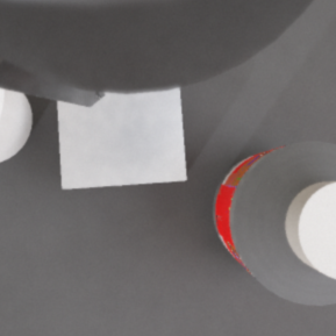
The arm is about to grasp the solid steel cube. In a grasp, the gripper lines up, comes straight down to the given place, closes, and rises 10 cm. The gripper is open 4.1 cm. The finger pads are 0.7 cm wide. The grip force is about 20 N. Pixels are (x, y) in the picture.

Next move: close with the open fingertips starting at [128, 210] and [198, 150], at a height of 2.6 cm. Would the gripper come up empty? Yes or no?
Yes
